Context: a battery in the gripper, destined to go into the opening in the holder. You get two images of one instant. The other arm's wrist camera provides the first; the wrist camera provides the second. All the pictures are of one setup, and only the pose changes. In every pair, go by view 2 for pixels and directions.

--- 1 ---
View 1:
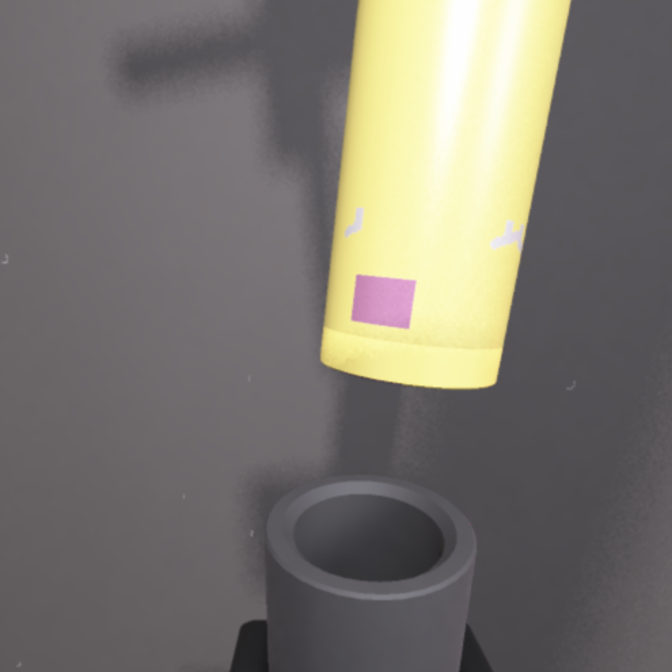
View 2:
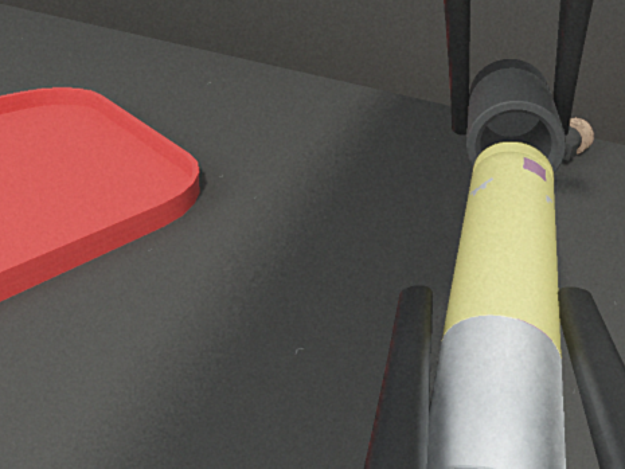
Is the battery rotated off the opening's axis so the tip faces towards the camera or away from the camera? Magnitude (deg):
5.5° towards
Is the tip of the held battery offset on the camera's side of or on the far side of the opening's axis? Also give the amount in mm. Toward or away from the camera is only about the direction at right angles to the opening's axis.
5.1 mm to the camera's side
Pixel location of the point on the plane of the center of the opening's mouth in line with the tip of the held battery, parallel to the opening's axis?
(507, 130)
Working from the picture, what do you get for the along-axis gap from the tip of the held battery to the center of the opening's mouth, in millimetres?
22.3

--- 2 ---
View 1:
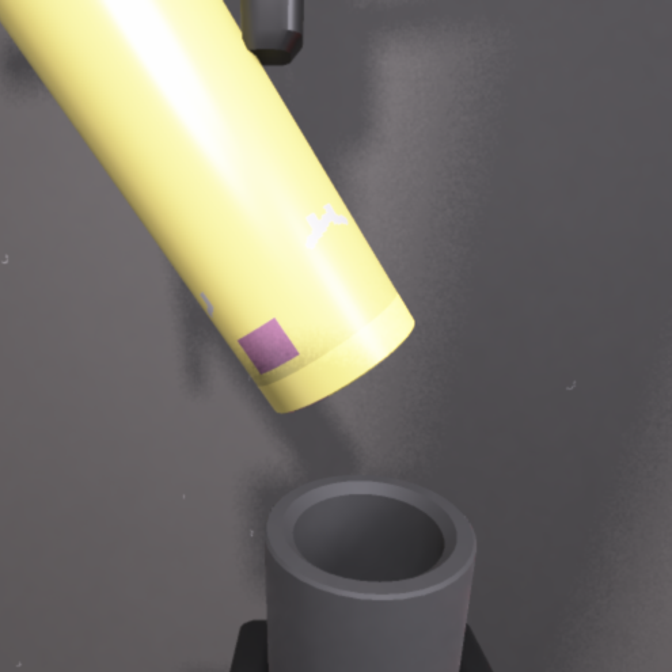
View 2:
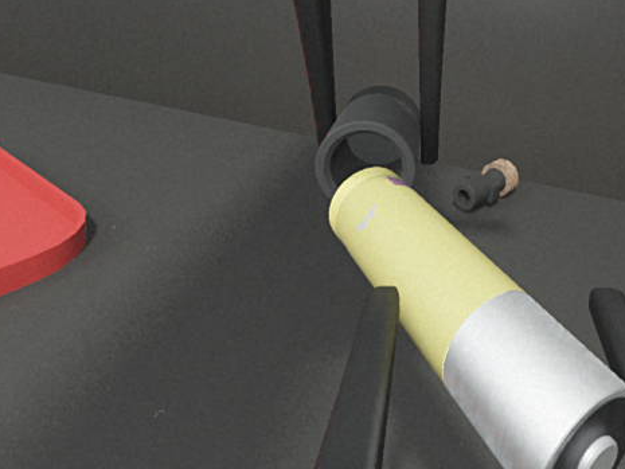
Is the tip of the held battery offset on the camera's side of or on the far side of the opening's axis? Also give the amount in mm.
2.9 mm to the camera's side
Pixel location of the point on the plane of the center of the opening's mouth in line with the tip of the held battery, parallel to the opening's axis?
(379, 164)
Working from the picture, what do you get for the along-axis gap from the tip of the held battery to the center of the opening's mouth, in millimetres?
21.8
